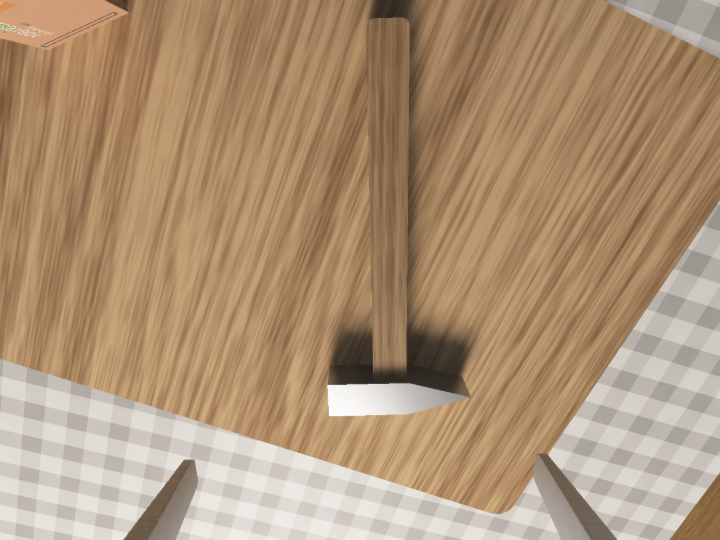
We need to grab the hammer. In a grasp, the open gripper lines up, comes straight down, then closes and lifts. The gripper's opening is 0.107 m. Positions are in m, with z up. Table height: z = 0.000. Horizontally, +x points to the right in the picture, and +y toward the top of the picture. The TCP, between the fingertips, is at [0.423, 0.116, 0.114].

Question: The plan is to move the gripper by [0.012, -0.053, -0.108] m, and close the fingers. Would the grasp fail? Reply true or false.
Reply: true
